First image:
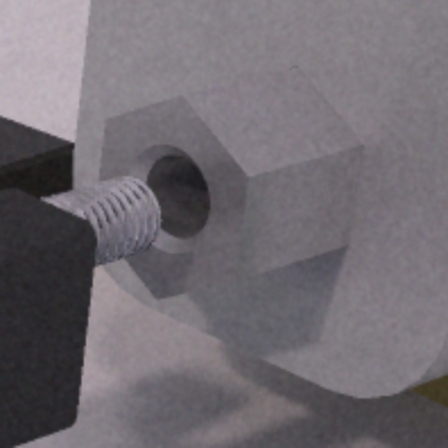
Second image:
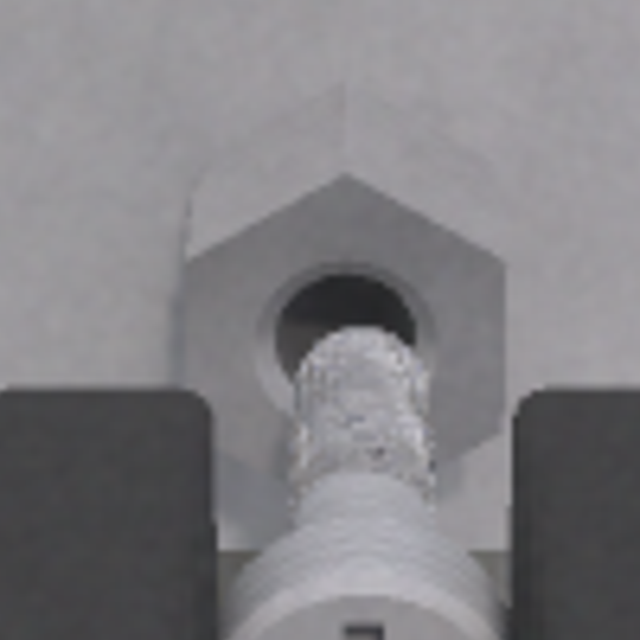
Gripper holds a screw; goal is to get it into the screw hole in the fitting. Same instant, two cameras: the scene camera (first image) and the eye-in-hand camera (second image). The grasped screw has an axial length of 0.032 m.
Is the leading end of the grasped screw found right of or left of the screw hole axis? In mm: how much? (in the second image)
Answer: right, 0.7 mm
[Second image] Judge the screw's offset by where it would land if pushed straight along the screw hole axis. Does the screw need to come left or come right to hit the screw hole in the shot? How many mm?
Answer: Left, 0.7 mm
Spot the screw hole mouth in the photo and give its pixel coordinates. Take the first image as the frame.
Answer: [169, 199]
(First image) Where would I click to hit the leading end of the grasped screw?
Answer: [133, 214]
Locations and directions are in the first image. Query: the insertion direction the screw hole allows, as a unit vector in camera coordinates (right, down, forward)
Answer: [0.72, -0.18, 0.66]
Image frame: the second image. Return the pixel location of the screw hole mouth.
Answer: [346, 348]
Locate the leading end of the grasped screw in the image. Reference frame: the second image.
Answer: [361, 388]
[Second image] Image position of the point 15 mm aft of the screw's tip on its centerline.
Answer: [362, 530]
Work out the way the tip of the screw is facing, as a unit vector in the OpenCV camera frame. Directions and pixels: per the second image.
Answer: [0.00, -0.44, 0.90]
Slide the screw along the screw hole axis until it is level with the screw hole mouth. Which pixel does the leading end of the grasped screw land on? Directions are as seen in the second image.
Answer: [360, 348]
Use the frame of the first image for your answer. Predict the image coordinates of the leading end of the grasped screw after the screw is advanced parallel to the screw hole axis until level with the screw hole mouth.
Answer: [175, 202]
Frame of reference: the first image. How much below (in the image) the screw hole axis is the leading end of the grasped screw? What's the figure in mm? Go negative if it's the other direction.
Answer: 0.4
